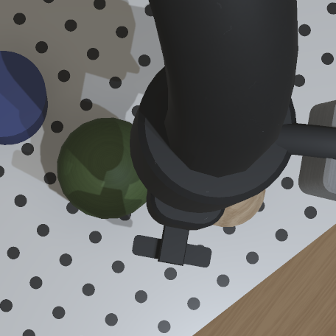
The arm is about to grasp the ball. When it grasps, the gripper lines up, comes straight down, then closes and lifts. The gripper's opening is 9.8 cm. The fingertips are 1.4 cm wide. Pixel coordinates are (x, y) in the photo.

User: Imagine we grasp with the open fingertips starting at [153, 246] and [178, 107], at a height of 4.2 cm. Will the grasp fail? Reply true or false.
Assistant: true
